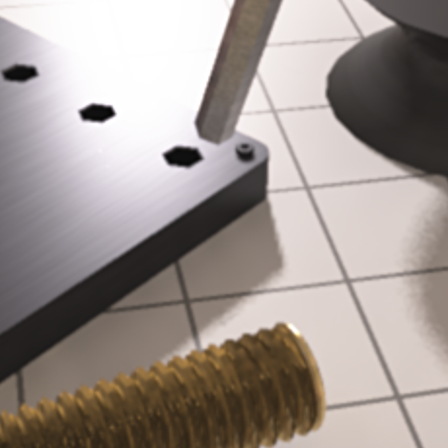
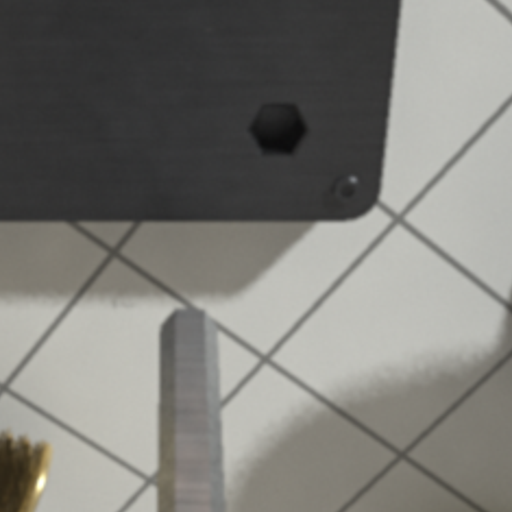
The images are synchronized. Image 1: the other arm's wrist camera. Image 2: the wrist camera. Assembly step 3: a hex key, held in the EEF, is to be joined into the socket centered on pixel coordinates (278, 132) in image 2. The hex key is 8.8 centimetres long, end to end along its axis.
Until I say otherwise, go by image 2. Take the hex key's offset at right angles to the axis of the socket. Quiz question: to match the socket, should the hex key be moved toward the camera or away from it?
Toward it

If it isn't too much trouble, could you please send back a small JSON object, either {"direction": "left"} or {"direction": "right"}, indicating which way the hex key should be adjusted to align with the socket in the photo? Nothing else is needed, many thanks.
{"direction": "right"}

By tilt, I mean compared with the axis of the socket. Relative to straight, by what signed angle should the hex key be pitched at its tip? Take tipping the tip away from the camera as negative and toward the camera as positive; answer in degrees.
-18°

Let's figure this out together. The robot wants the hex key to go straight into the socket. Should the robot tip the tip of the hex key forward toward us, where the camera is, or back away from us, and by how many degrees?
Back away from us, 18 degrees.

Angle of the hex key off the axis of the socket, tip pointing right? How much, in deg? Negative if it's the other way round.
+4

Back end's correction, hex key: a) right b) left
a
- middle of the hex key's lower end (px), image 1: (212, 131)
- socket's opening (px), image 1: (182, 156)
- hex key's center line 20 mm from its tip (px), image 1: (238, 57)
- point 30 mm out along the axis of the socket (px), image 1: (181, 36)
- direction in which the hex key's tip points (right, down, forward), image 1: [-0.29, 0.62, 0.73]
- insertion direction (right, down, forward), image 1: [-0.05, 0.80, 0.60]
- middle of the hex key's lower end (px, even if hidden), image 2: (188, 324)
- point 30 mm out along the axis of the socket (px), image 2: (304, 202)
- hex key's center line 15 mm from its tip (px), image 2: (189, 407)
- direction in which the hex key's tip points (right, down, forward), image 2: [0.02, -0.72, 0.70]
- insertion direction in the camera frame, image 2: [0.01, -0.46, 0.89]
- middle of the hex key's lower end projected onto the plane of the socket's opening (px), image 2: (184, 260)
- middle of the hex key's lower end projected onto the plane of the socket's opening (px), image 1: (212, 222)
